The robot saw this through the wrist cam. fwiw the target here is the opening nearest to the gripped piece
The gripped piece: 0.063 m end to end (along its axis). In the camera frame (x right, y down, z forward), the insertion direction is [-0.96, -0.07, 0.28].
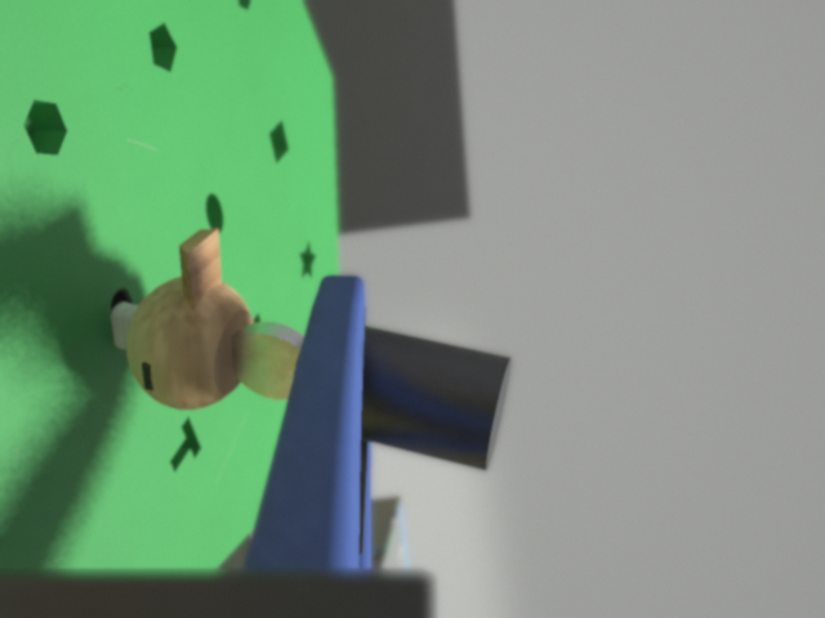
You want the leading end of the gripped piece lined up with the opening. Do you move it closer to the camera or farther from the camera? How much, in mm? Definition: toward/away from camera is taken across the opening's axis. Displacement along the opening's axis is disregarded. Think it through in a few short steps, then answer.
Tip at [120, 325], opening at [125, 313]
Gap along the axis ≈ 1.2 mm
Pushed straight in, it lands at [114, 324]
Its miss has a component of 10.4 px closer to the camera
Scale that way ≈ 3.87 px/mm
Offset = 10.4 / 3.87 = 2.7 mm
Final answer: 2.7 mm farther

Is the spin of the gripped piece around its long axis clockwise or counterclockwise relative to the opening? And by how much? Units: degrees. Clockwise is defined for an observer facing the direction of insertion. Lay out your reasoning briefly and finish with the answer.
Across its tip, its midline runs from [117, 304] to [123, 345]
Matched to the opening, that would run from [115, 306] to [125, 343]
So it's rolled about 9° clockwise
Final answer: 9° clockwise

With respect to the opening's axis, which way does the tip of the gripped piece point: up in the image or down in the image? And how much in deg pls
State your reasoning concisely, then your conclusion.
Tip at [120, 325]
50 mm back along its center line: [412, 393]
If it were straight, that would be at [412, 350]
The difference has a component of 43.9 px down in the image
At about 6.76 px/mm, that's 43.9 / 6.76 = 6.5 mm
Its tail end leans asin(6.5 / 50) = 7° that way, so its tip points up in the image
Final answer: 7° up

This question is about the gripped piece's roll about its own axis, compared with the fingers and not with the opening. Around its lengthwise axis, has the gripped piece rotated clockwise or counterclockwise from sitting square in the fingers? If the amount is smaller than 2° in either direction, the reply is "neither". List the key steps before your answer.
Across its tip, its midline runs from [117, 304] to [123, 345]
Square in the fingers, that would run from [113, 308] to [126, 341]
So it's rolled about 15° clockwise
Final answer: Clockwise

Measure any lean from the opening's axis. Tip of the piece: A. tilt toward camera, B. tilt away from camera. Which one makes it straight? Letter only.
B

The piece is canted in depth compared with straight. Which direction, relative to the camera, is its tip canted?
Toward the camera
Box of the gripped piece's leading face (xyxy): [110, 302, 129, 347]
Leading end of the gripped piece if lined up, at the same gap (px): [131, 313]
